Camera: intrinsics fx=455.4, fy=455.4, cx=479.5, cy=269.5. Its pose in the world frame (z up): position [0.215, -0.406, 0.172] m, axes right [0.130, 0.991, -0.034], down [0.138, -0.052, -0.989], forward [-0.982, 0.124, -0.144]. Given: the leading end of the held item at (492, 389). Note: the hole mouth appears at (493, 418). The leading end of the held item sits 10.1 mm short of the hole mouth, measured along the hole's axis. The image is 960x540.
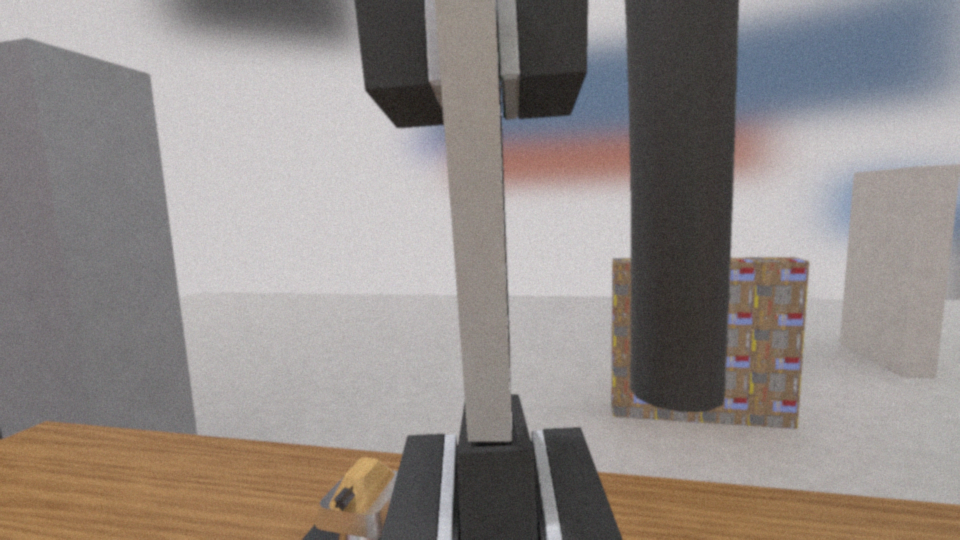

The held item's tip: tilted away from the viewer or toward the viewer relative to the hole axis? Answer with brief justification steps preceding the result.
If it were straight, the held item would be seen about 75° from end-on
It's seen about 57° from end-on
Its back end leans 75 - 57 = 18° toward the viewer, so its tip points away from the viewer
Answer: away
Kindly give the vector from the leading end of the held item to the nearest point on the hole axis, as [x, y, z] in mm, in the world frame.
[-14.9, 1.9, -2.1]
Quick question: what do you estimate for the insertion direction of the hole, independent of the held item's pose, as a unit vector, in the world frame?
[0.14, 0.00, -0.99]
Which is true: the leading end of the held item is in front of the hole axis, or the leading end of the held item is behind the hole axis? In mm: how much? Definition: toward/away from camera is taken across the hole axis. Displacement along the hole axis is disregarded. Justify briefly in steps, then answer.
Tip at (492, 389), hole at (493, 418)
Gap along the axis ≈ 10.1 mm
Pushed straight in, it lands at (495, 446)
Its miss has a component of 28.0 px toward the viewer
Scale that way ≈ 1.84 px/mm
Offset = 28.0 / 1.84 = 15.2 mm
Answer: in front, 15.2 mm
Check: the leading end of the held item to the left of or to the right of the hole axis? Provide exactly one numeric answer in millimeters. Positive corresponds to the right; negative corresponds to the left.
0.2
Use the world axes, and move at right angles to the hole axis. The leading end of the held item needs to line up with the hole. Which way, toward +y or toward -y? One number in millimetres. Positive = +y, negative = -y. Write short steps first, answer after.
Move to the right ≈ -0.2 mm, along [0.14, 0.99, 0.02]
Move away from the viewer ≈ 15.2 mm, along [-0.98, 0.14, -0.14]
y: -0.2 × 0.99 + 15.2 × 0.14 = 1.9 mm
Answer: 1.9
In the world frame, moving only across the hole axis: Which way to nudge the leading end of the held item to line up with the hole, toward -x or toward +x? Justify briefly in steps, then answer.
Move to the right ≈ -0.2 mm, along [0.14, 0.99, 0.02]
Move away from the viewer ≈ 15.2 mm, along [-0.98, 0.14, -0.14]
x: -0.2 × 0.14 + 15.2 × -0.98 = -14.9 mm
Answer: -x
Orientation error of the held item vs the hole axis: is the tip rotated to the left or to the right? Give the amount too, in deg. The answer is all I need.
0°
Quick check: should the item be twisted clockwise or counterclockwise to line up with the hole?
counterclockwise
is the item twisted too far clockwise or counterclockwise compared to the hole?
clockwise
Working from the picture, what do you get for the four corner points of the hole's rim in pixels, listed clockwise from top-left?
(474, 398), (509, 397), (518, 445), (470, 447)
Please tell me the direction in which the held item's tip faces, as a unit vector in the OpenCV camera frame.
[0.05, 0.95, 0.32]
